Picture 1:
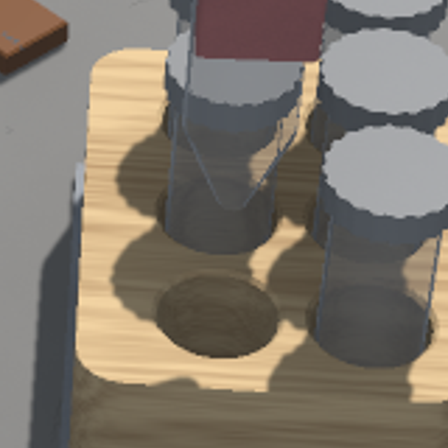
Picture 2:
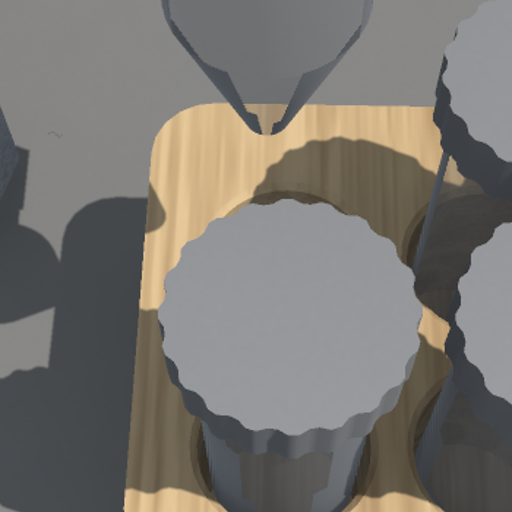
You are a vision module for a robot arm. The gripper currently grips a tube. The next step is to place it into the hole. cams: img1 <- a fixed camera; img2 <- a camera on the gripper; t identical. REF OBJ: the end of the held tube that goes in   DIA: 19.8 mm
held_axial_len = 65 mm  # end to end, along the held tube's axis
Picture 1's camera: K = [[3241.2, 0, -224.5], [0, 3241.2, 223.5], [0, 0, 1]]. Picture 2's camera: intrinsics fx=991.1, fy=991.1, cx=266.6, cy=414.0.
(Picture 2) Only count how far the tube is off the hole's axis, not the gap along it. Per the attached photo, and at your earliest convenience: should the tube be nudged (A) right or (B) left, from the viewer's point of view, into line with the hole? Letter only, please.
A
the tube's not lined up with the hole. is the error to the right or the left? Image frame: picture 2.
to the left
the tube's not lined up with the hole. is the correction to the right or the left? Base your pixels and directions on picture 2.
to the right
